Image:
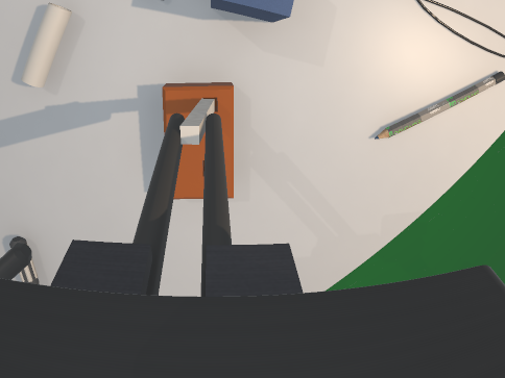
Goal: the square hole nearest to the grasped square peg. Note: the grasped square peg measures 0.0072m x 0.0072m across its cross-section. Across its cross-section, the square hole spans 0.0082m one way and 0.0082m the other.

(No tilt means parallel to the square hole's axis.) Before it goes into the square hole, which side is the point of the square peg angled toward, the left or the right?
It's angled toward the right.

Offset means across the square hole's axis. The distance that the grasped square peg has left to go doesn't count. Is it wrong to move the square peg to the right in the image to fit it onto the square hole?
No

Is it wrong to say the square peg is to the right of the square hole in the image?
Yes
